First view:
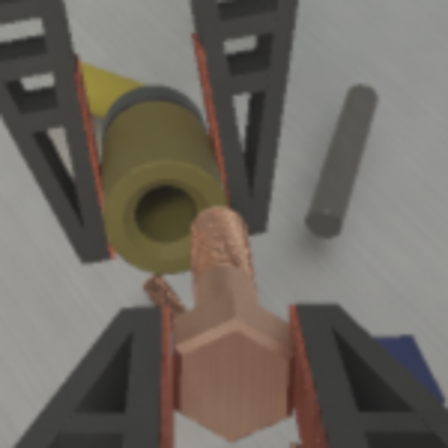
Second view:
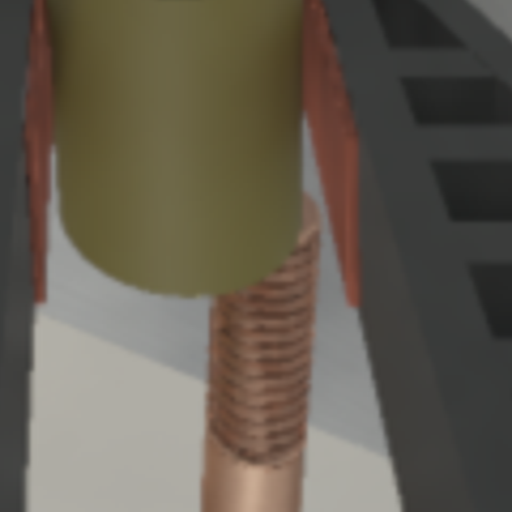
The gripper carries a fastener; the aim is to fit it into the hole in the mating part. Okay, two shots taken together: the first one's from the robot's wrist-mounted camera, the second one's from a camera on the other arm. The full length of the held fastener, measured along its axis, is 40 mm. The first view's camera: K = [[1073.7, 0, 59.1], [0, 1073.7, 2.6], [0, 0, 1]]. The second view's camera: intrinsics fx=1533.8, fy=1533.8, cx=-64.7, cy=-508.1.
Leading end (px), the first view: [218, 232]
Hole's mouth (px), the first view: [167, 219]
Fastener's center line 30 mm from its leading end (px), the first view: [229, 338]
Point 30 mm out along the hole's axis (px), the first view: [186, 340]
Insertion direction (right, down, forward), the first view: [0.02, -0.26, 0.96]
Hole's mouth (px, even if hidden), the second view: [178, 208]
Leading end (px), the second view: [269, 205]
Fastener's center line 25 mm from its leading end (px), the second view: [251, 491]
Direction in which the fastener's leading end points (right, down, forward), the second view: [0.01, -0.98, -0.19]
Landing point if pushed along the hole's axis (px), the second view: [268, 187]
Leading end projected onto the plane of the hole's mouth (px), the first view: [217, 226]
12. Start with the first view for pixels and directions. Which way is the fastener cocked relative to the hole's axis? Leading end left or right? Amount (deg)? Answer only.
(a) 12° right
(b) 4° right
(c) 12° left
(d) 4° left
b
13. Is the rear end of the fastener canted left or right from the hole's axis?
Left
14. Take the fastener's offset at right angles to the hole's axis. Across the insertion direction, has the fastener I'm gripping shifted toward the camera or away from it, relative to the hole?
It has shifted away from the camera.
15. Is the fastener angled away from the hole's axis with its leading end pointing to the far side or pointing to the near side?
Far side
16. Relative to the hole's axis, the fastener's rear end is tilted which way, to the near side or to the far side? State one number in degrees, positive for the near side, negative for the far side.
+5
